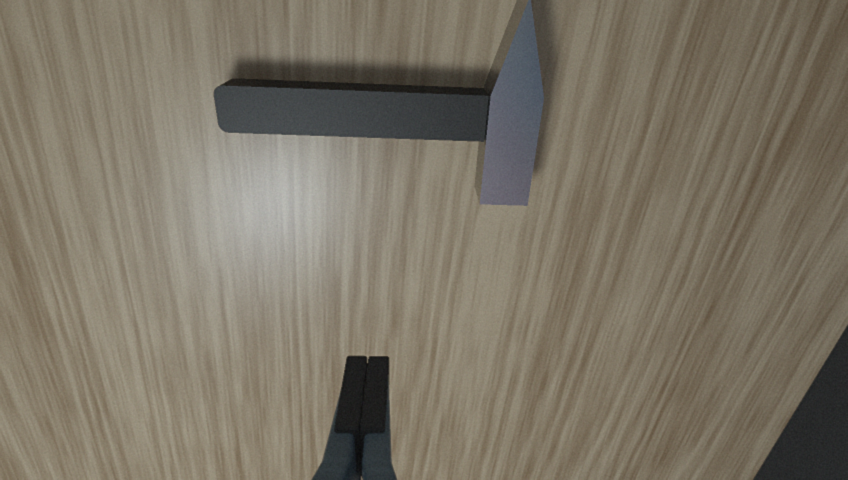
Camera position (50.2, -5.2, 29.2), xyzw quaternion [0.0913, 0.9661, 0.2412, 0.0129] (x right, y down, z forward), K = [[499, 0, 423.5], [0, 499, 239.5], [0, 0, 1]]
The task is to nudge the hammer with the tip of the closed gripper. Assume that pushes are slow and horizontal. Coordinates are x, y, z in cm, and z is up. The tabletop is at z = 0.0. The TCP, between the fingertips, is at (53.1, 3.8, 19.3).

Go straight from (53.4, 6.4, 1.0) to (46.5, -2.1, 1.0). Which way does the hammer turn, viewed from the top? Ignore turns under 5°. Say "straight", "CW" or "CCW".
CW
